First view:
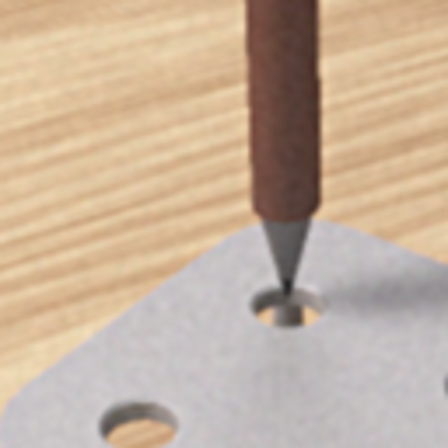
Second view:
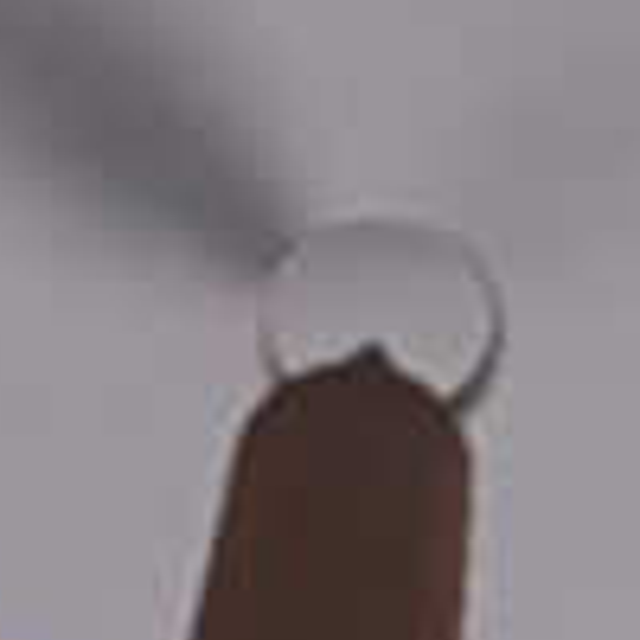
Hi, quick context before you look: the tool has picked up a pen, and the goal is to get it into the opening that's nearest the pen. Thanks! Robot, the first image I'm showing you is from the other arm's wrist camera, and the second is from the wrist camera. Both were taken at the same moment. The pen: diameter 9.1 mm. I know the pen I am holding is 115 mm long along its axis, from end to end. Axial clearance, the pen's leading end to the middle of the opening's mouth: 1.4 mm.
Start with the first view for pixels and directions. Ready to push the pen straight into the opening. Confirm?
Yes. It's lined up and straight, so guide it straight in.
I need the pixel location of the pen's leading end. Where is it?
[287, 295]
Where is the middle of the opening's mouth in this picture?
[288, 304]
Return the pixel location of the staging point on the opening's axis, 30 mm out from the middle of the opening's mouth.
[285, 109]
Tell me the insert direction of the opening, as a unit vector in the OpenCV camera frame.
[0.04, 0.78, 0.63]
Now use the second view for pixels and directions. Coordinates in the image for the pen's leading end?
[372, 351]
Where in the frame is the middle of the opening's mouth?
[374, 335]
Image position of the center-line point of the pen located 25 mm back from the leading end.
[336, 582]
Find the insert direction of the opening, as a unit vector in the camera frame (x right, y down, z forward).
[0.11, -0.45, 0.89]
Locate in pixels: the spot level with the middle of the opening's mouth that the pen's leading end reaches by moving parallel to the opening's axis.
[373, 340]
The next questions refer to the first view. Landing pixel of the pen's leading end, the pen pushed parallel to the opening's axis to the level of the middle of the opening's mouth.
[287, 303]
